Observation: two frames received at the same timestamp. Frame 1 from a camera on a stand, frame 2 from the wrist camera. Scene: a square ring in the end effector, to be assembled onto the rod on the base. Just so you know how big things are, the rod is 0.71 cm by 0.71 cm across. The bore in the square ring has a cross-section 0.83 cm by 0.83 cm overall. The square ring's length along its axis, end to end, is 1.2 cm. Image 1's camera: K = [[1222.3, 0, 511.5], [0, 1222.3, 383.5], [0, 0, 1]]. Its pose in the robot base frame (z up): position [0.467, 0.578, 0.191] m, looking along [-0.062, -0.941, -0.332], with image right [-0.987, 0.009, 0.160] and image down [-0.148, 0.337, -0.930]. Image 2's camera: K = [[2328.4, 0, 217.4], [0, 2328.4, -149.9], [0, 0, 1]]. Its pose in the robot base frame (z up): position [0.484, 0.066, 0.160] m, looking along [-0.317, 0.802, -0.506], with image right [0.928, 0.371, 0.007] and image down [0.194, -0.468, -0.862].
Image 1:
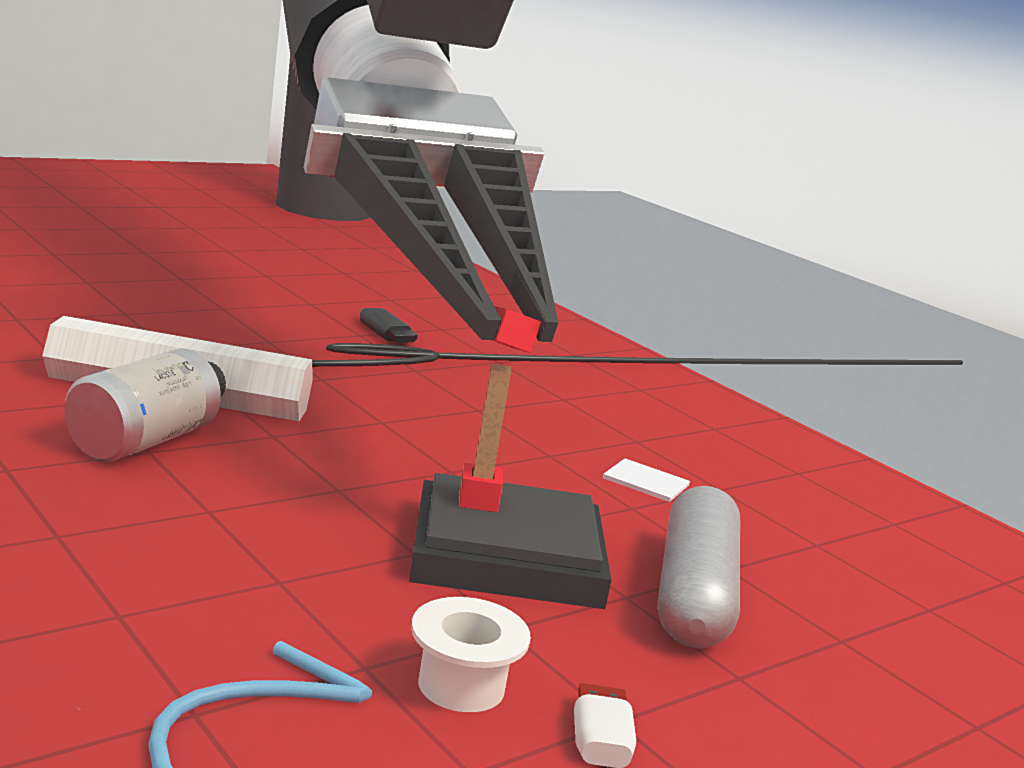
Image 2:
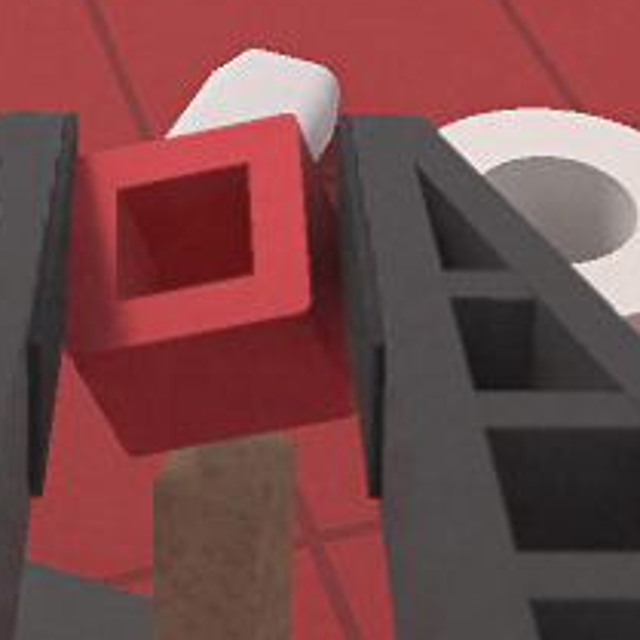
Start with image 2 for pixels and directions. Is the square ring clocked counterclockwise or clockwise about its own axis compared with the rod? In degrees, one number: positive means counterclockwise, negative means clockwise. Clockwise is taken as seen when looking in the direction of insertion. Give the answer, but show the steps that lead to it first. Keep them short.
Across its lower end, its midline runs from x=125, y=360 to x=350, y=316
Matched to the rod, that would run from x=133, y=322 to x=345, y=355
So it's rolled about 22° counterclockwise
Final answer: 22

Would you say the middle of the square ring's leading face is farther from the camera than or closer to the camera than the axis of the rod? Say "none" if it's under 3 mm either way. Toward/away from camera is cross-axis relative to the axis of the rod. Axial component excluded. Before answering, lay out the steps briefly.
Image 2: lower end at x=237, y=338, rod at x=225, y=461
Image 1: lower end at x=504, y=344, rod at x=501, y=368
Let g be the gap along the axis, d the offset away from image 2's camera, and s the offset to the right in image 2
s ≈ 0.6 mm
In image 2 it looks 7.4 mm out along the axis: 0.71 g + 0.71 d = 7.4
In image 1 it looks 8.5 mm out along the axis: 0.95 g - 0.29 d - 0.13 s = 8.5
Solving: g = 9.4 mm, d = 1.1 mm
Final answer: none

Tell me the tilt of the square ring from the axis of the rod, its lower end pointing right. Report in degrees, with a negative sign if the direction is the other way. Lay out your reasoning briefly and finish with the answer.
Lower end at x=237, y=338
10 mm back along its center line: x=191, y=246
If it were straight, that would be at x=239, y=213
The difference has a component of 47.0 px left
At about 16.71 px/mm, that's 47.0 / 16.71 = 2.8 mm
Its tail end leans asin(2.8 / 10) = 16° that way, so its lower end points right
Final answer: 16

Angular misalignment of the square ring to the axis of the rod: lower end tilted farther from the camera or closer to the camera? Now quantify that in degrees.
14 degrees farther

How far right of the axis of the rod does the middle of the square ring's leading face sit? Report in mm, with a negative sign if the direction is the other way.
0.6

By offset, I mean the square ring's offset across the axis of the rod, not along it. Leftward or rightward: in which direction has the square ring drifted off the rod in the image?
Rightward
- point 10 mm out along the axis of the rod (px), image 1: x=505, y=341
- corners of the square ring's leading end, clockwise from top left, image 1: x=478, y=335, x=495, y=340, x=531, y=353, x=513, y=348
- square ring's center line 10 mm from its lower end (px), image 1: x=513, y=317
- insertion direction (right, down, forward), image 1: [-0.16, 0.93, 0.33]
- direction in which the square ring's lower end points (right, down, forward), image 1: [-0.32, 0.95, 0.00]
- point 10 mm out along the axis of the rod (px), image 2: x=226, y=343
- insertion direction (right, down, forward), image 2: [-0.01, 0.86, 0.51]
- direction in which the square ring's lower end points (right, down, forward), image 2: [0.28, 0.69, 0.67]
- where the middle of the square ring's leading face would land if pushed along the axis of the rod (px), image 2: x=235, y=448
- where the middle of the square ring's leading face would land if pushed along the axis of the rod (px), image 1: x=500, y=369
